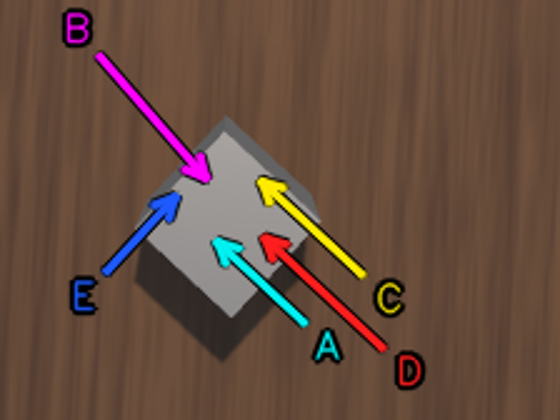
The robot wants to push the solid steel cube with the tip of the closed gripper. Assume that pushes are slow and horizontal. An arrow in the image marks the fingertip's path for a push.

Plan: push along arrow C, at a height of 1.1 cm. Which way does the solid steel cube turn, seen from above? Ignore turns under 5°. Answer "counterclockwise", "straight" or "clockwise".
counterclockwise
